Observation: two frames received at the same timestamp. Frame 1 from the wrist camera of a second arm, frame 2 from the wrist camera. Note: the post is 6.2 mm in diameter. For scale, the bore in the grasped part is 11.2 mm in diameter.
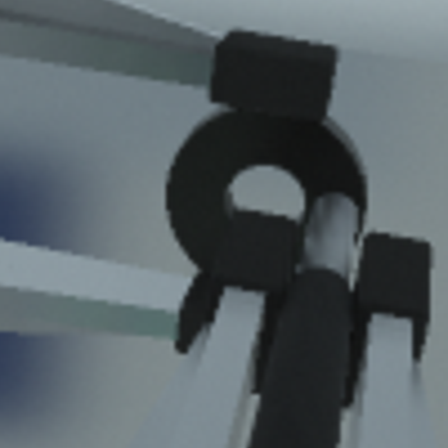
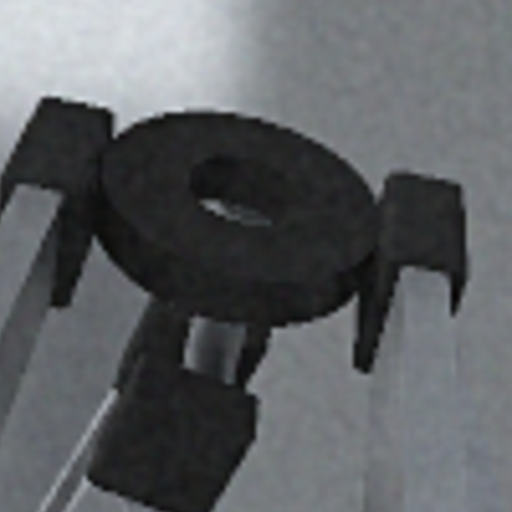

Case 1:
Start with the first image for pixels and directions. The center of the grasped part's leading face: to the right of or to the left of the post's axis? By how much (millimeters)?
Left, 9.6 mm
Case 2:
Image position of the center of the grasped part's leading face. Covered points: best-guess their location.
(265, 204)
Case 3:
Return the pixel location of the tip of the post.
(334, 214)
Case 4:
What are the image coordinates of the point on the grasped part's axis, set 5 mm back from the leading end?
(269, 192)
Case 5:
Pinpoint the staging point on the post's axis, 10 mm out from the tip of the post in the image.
(338, 192)
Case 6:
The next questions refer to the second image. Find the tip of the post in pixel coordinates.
(247, 203)
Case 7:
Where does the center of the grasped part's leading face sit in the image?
(231, 235)
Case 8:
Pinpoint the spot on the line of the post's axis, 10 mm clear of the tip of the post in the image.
(266, 126)
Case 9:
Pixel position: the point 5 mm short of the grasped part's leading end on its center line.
(242, 195)
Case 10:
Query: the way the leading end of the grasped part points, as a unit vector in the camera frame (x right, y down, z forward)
[-0.23, 0.82, 0.52]
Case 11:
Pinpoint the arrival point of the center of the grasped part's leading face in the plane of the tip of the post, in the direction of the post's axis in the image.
(227, 253)
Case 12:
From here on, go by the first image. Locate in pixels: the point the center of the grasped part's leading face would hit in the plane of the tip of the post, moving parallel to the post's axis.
(263, 209)
